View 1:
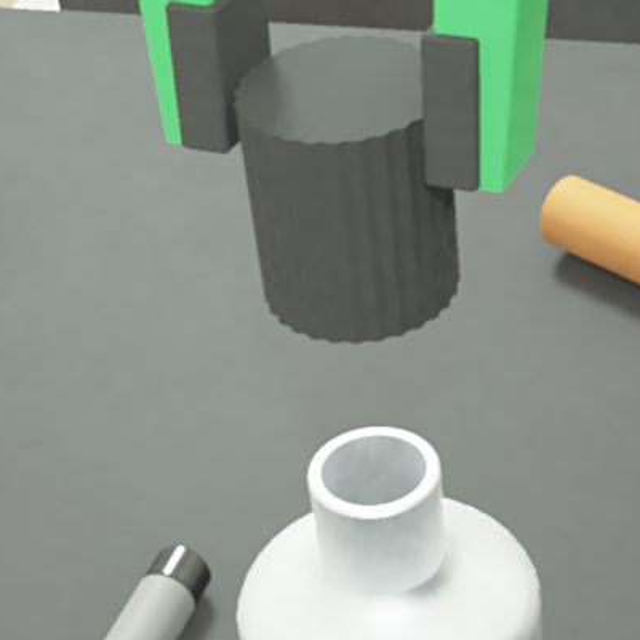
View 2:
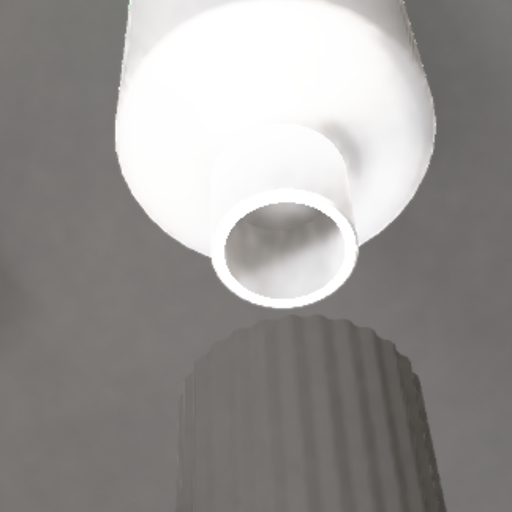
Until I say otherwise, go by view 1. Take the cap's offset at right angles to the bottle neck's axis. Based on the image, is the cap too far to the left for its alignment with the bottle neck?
No

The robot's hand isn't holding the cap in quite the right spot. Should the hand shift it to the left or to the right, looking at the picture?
It should shift it to the left.

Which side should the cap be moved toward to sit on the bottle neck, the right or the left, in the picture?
left

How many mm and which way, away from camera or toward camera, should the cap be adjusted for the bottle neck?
2.6 mm toward the camera.

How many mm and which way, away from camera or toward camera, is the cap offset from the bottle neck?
2.6 mm away from the camera.

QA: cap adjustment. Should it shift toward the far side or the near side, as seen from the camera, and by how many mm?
Near side, 2.6 mm
